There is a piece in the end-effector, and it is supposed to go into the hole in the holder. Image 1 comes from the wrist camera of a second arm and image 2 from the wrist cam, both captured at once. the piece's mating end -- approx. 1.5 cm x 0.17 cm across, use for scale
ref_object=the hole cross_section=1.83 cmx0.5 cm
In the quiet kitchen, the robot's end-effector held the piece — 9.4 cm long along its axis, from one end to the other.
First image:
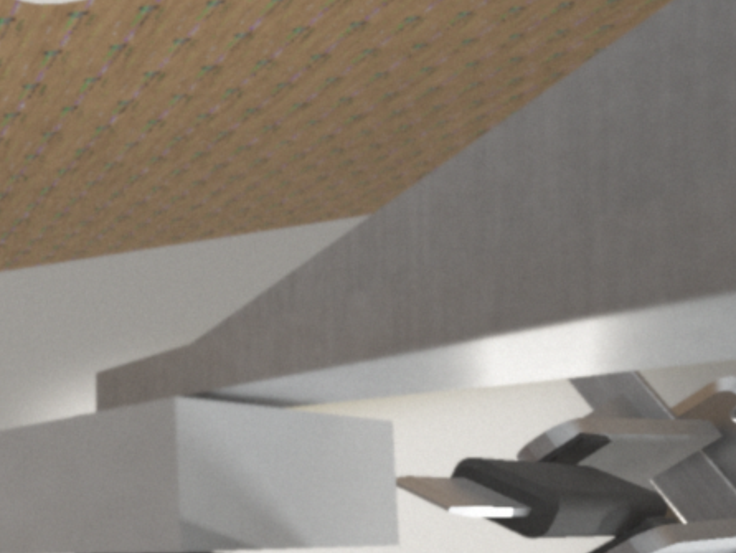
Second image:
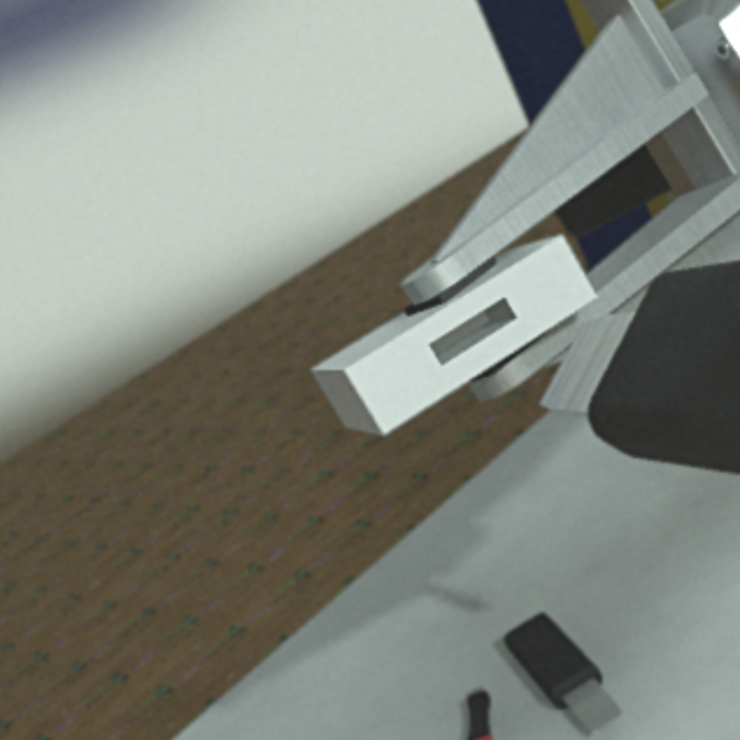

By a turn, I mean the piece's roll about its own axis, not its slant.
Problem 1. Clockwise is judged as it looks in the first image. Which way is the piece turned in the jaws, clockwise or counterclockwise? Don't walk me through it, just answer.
Counterclockwise
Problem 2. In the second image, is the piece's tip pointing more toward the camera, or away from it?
Away
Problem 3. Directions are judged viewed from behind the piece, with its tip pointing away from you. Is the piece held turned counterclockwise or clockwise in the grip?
Clockwise
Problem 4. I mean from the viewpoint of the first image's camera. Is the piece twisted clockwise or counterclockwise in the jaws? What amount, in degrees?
30 degrees counterclockwise
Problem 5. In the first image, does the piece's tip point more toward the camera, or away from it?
Toward
